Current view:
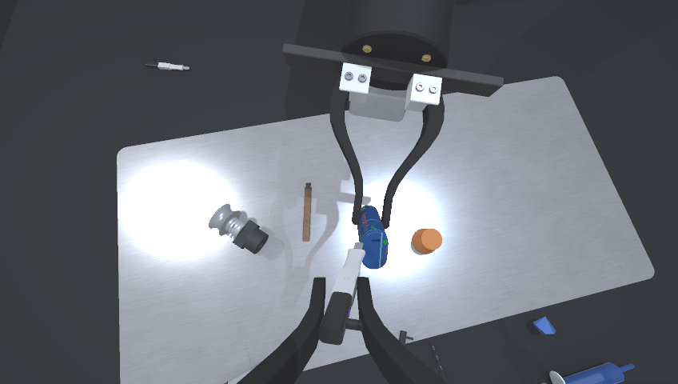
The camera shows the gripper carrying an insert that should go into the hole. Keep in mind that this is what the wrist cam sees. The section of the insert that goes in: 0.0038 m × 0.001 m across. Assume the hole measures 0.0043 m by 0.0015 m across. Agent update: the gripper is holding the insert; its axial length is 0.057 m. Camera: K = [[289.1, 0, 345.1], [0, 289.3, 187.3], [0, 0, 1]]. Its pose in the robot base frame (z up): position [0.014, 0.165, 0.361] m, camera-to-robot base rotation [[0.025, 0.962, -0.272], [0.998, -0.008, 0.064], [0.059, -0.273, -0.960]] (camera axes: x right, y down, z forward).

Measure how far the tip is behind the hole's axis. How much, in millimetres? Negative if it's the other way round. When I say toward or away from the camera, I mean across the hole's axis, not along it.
-1.9
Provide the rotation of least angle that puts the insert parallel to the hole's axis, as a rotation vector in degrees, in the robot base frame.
[-10, -2, 6]
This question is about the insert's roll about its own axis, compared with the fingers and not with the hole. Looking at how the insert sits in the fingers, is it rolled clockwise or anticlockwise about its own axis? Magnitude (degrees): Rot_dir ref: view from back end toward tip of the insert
Unclear from this view: somewhere between 22 degrees clockwise and 11 degrees anticlockwise. I'd look again from closer, or from another side.
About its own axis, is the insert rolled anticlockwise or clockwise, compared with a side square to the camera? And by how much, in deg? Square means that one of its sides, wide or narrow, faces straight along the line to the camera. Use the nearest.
Unclear from this view: probably between 1 degree anticlockwise and 35 degrees anticlockwise. I'd look again from closer, or from another side.
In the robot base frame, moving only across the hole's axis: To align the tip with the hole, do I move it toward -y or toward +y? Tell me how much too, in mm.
+y, 8.2 mm
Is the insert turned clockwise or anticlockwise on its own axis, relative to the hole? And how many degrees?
Can't tell exactly from this view: somewhere between 19 degrees clockwise and 14 degrees anticlockwise. I'd look again from closer, or from another side.
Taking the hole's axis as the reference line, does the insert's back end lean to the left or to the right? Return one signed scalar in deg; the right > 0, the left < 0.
-12
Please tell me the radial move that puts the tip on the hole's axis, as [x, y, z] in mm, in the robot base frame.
[0.3, 8.2, 0.3]
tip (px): (359, 243)
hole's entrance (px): (375, 240)
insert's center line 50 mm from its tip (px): (336, 317)
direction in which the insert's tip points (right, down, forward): [0.19, -0.28, 0.94]
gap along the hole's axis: 3.3 mm
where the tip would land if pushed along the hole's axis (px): (359, 240)
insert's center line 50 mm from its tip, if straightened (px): (369, 315)
